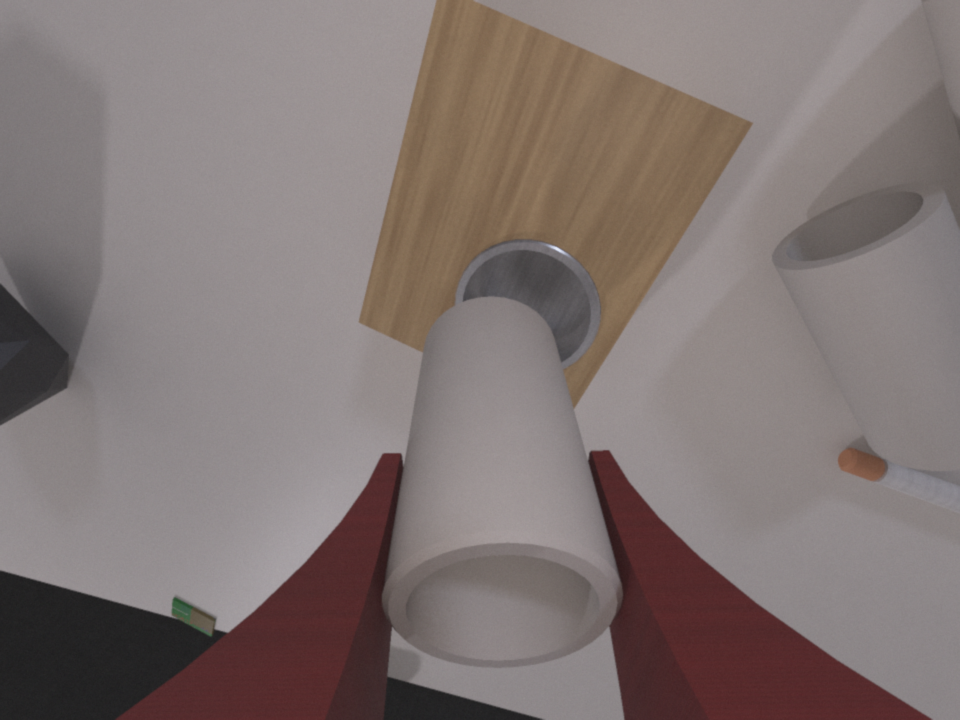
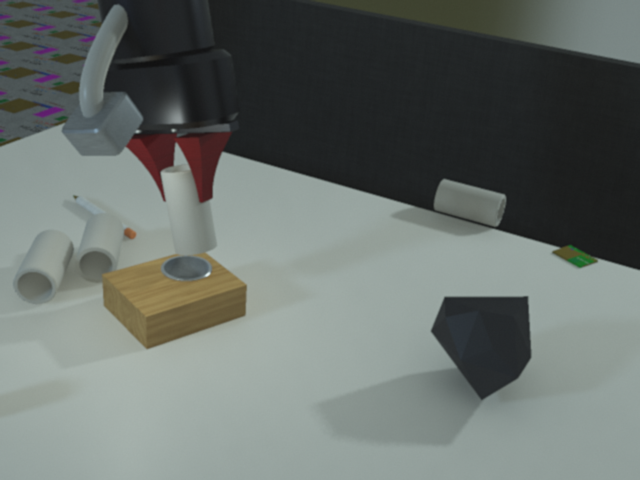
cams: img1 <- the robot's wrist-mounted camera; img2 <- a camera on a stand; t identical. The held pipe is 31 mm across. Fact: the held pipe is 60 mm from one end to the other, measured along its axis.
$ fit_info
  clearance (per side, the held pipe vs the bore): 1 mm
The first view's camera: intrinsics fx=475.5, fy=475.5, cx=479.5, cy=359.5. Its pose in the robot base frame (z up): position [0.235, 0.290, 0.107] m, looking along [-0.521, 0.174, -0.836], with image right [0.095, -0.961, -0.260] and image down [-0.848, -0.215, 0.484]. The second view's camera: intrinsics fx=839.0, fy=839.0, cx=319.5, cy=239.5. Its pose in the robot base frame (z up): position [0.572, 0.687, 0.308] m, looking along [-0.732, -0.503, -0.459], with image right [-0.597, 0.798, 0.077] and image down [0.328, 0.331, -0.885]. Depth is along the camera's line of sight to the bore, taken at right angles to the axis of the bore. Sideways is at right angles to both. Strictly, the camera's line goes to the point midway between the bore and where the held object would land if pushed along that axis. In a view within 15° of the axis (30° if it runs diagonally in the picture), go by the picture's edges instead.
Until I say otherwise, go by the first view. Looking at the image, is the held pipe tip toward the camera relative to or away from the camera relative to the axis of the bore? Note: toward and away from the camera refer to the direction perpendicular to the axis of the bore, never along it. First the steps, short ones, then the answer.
The first view: tip at [489, 356], bore at [524, 313]
The second view: tip at [196, 248], bore at [186, 267]
Let g be the gap along the axis, d the offset away from the first view's camera, and s the offset to the right in the first view
s ≈ -3.1 mm
In the first view it looks 12.3 mm out along the axis: 0.44 g + 0.9 d + 0.03 s = 12.3
In the second view it looks 13.8 mm out along the axis: 0.87 g + 0.25 d + 0.43 s = 13.8
Solving: g = 15.6 mm, d = 6.1 mm
Final answer: away
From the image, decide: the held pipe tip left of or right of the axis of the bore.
left
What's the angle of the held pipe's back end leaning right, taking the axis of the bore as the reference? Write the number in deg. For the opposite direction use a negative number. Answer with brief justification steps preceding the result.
Tip at [489, 356]
50 mm back along its center line: [499, 543]
If it were straight, that would be at [406, 520]
The difference has a component of 93.1 px right
At about 6.86 px/mm, that's 93.1 / 6.86 = 13.6 mm
Its back end leans asin(13.6 / 50) = 16° that way, so its tip points left
Final answer: 16
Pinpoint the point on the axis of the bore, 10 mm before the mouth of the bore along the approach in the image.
[516, 330]
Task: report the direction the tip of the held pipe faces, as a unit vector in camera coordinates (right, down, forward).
[-0.01, -0.55, 0.83]
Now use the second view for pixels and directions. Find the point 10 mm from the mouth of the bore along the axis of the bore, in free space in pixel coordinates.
[186, 255]
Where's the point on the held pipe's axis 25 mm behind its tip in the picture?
[190, 215]
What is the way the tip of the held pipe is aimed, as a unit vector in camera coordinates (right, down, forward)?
[0.12, 0.95, 0.28]
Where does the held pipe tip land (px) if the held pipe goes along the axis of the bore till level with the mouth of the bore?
[196, 266]
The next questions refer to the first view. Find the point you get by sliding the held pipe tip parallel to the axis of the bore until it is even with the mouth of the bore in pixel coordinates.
[504, 328]
